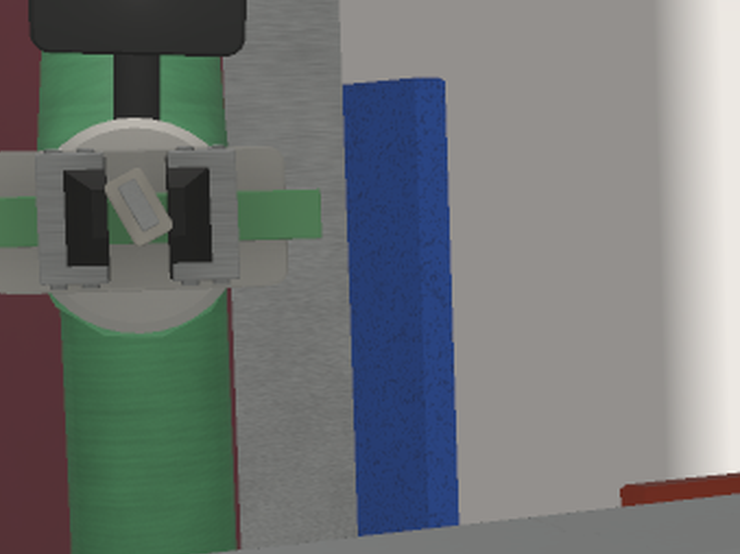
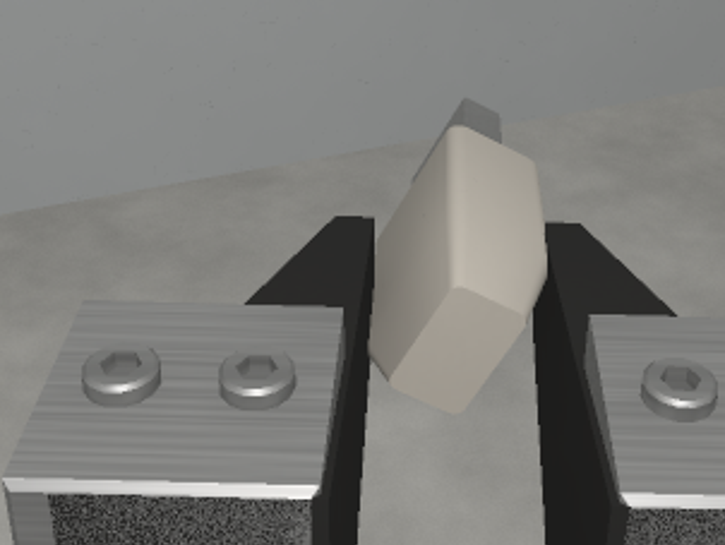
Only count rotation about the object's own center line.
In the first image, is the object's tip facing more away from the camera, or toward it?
toward
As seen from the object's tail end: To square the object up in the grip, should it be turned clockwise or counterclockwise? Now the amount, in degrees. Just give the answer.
counterclockwise, 27°
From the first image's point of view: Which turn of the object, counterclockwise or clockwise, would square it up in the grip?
clockwise
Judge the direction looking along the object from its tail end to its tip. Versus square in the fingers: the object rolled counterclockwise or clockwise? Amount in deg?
clockwise, 27°
